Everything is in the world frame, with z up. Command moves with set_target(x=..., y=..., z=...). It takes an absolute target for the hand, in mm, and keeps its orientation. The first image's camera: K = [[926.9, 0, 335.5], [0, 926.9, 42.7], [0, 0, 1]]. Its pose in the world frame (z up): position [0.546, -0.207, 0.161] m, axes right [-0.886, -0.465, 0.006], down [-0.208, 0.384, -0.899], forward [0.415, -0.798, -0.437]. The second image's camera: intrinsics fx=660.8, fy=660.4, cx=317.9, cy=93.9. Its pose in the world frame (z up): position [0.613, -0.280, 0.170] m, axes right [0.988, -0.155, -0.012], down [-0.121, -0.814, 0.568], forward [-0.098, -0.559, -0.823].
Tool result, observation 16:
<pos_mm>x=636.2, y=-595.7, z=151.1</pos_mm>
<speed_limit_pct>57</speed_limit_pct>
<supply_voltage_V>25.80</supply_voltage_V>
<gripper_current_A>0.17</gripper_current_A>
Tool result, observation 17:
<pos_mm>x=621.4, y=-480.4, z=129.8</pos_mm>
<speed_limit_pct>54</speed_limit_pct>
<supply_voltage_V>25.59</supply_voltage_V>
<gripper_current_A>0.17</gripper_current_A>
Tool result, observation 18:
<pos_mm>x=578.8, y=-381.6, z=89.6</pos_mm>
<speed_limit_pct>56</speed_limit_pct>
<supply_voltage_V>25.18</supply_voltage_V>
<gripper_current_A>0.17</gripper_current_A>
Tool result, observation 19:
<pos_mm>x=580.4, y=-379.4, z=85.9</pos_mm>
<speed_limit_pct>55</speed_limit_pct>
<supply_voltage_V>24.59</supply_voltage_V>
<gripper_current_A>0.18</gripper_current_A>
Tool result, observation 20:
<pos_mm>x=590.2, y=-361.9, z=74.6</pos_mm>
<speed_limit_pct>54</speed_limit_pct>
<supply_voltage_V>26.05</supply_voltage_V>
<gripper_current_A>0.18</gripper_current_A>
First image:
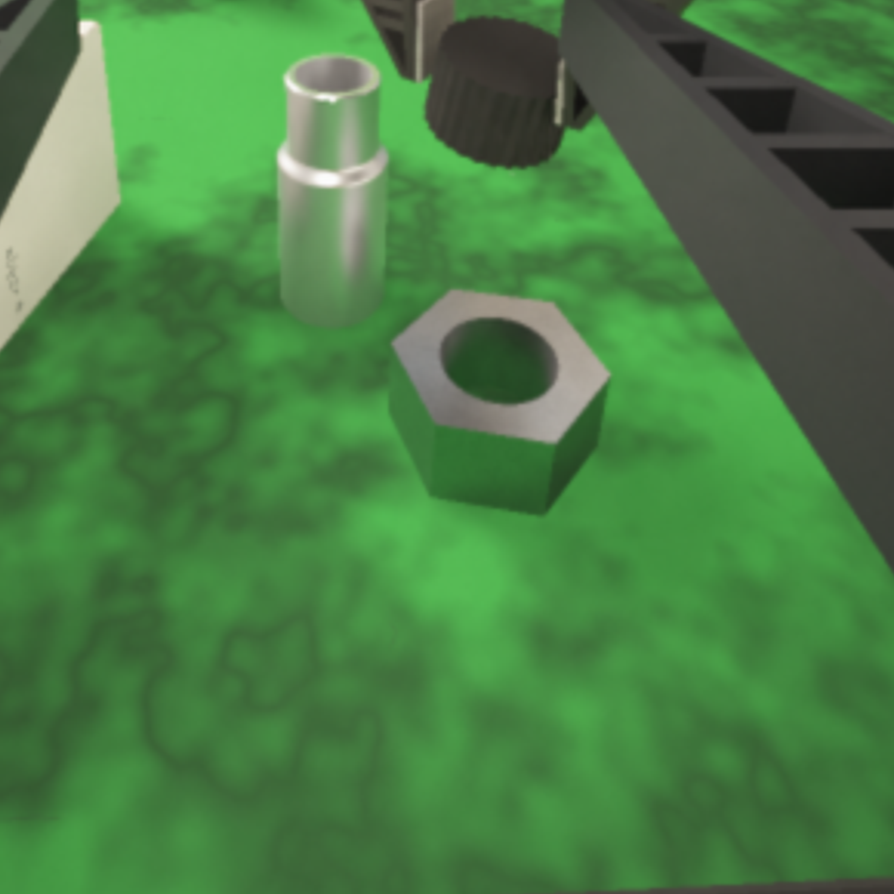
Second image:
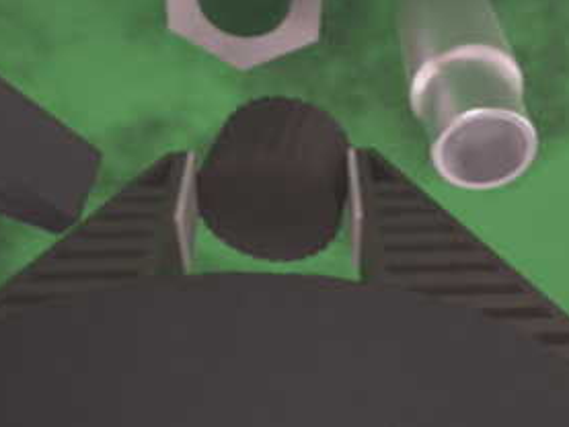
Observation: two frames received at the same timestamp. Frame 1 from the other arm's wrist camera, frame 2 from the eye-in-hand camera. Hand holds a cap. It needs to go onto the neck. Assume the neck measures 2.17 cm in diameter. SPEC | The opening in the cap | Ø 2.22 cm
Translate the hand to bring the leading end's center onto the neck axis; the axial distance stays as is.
set_target(x=630.4, y=-369.8, z=74.6)
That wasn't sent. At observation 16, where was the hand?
x=636.2, y=-595.7, z=151.1
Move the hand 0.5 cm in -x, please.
set_target(x=585.2, y=-361.9, z=74.6)
